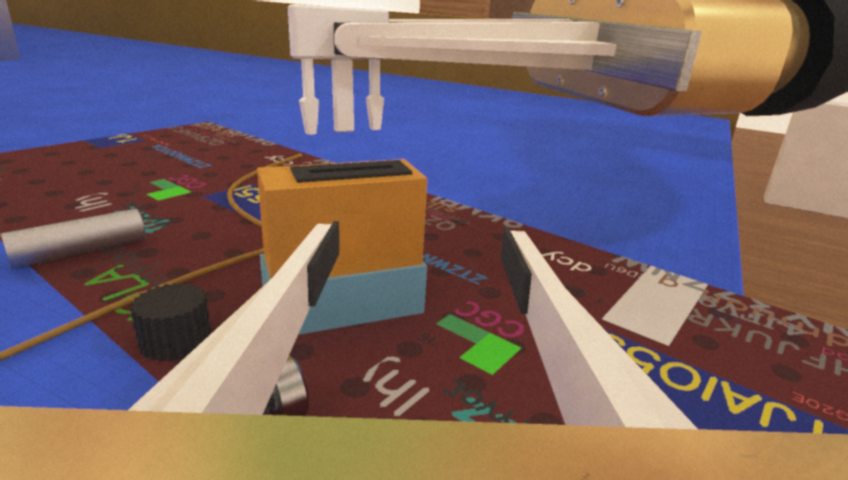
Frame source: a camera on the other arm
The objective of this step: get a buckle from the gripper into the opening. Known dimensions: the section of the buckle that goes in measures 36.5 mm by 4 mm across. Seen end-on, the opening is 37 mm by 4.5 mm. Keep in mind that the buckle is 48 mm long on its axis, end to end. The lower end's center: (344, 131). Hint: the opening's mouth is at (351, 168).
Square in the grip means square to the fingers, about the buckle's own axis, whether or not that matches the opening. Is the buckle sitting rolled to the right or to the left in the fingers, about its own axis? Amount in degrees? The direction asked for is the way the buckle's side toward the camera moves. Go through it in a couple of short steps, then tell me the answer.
Across its lower end, its midline runs from (306, 133) to (379, 128)
Square in the fingers, that would run from (304, 132) to (381, 129)
So it's rolled about 10° to the right
Answer: Right, 10°
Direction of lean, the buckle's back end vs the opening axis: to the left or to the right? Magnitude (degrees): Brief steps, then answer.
Lower end at (344, 131)
30 mm back along its center line: (341, 55)
If it were straight, that would be at (343, 56)
The difference has a component of 1.9 px to the left
At about 2.55 px/mm, that's 1.9 / 2.55 = 0.7 mm
Its back end leans asin(0.7 / 30) = 1° that way, so its lower end points to the right
Answer: Left, 1°
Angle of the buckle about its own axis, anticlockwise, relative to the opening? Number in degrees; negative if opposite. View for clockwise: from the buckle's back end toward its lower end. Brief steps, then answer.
Across its lower end, its midline runs from (306, 133) to (379, 128)
Matched to the opening, that would run from (304, 132) to (381, 129)
So it's rolled about 10° anticlockwise
Answer: 10
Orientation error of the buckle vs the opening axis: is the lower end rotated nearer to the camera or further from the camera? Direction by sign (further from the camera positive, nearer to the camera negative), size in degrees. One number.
-5
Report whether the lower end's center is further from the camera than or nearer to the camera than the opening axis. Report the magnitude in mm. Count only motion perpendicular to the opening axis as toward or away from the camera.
Nearer, 0.4 mm
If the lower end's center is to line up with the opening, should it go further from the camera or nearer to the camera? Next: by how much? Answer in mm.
Further, 0.4 mm
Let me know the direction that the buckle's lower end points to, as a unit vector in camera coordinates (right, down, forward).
[-0.02, 0.94, 0.34]
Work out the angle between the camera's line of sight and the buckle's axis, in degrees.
81°
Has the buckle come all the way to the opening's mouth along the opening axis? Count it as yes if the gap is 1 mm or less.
No
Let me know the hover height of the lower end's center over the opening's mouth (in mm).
16.5 mm
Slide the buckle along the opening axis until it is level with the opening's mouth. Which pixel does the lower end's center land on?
(344, 169)
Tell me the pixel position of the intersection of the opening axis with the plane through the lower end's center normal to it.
(351, 131)
